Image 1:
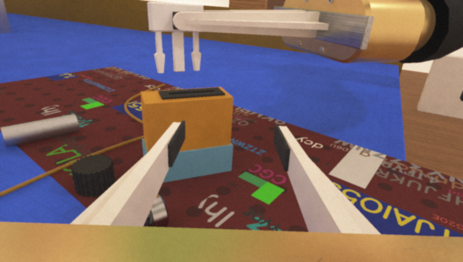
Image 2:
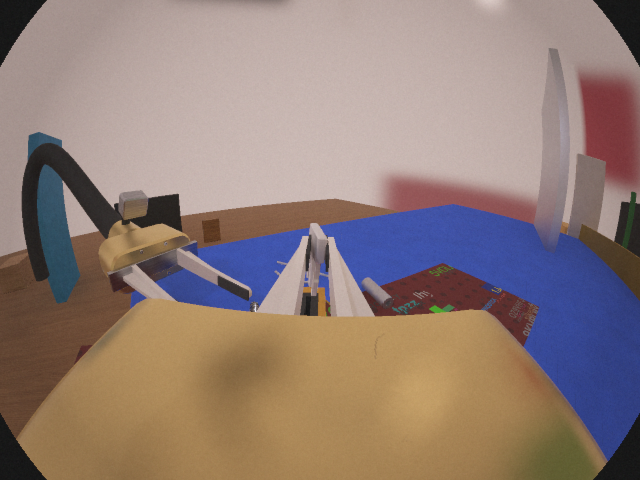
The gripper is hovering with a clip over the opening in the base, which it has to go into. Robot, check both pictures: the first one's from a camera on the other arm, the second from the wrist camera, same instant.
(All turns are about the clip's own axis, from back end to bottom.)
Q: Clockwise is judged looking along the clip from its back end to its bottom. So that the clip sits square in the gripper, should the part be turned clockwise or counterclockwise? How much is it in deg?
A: Clockwise, 10 degrees
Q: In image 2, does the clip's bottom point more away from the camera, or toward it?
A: Away
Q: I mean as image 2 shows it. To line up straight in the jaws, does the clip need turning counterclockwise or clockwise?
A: Clockwise
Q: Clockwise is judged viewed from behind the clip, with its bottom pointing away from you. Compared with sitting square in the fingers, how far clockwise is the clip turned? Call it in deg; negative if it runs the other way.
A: -10
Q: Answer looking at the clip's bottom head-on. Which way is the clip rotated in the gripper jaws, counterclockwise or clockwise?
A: Clockwise
